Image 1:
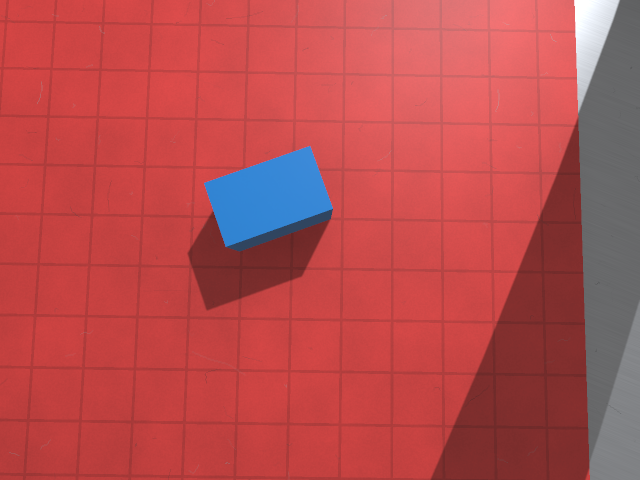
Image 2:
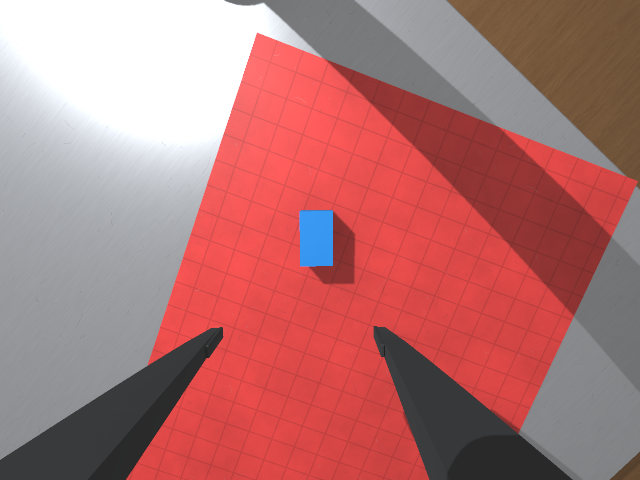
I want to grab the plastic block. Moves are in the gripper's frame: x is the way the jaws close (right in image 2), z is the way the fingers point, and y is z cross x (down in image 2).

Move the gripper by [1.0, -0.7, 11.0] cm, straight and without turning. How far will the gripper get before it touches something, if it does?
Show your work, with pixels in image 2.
Path of the gripper's tip: [298, 331] to [321, 265]
Height above the table: 18.0 cm to 7.0 cm
Nothing is in the way.
Answer: All the way
